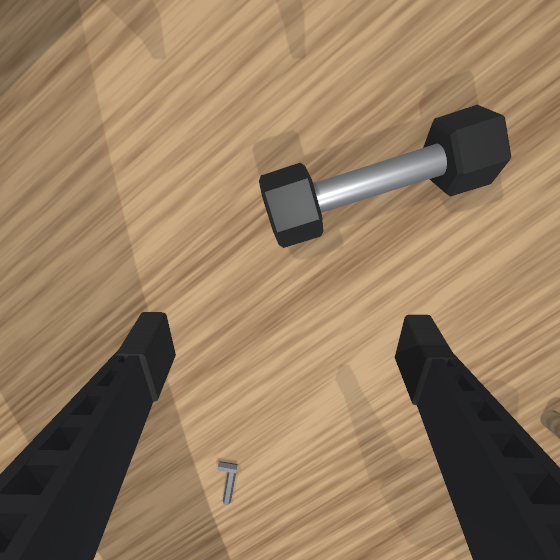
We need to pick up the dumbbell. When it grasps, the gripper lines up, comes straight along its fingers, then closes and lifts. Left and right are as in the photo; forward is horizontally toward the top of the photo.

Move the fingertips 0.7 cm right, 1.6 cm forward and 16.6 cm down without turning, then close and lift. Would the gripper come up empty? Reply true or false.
true

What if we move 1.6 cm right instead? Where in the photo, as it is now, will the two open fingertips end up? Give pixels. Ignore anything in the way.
(217, 335) and (445, 337)

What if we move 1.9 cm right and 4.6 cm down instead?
(243, 299) and (405, 300)

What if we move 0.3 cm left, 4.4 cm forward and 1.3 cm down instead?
(167, 203) and (387, 204)

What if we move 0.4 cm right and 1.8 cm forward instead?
(180, 282) and (416, 284)

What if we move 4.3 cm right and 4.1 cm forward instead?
(300, 212) and (549, 213)

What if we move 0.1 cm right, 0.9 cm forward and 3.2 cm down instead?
(196, 287) and (376, 289)

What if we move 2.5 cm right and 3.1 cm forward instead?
(243, 242) and (486, 244)

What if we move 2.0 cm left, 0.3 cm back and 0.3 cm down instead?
(117, 340) and (336, 342)
